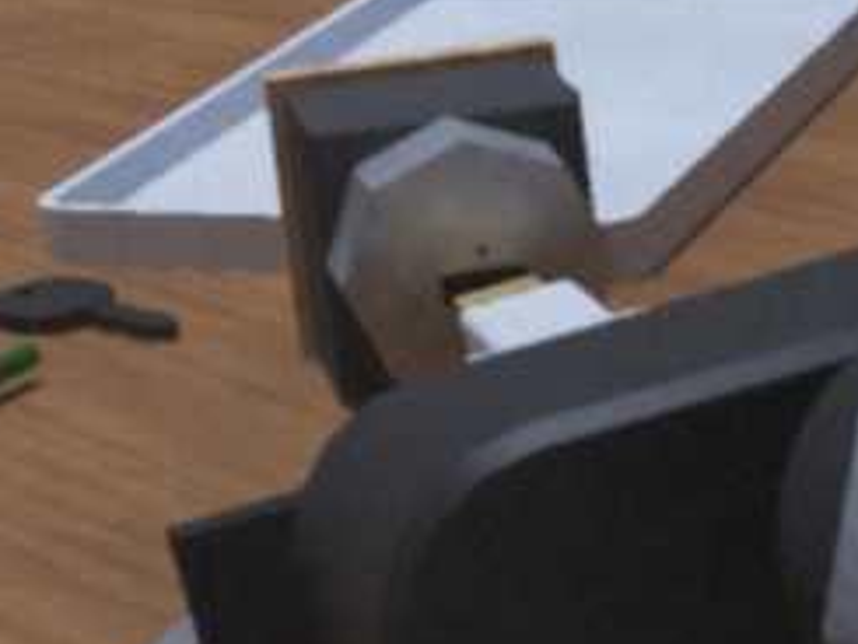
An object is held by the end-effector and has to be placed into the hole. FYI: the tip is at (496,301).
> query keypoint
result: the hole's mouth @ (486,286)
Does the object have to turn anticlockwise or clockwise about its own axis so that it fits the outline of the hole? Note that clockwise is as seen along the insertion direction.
clockwise

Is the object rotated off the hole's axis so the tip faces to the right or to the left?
left

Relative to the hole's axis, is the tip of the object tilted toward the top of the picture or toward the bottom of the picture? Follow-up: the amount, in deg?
down, 1 degree
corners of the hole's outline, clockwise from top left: (440,275), (527,264), (531,298), (444,309)
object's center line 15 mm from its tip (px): (529,331)
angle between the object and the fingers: 11 degrees
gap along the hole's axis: 7.0 mm
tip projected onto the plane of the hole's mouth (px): (486,287)
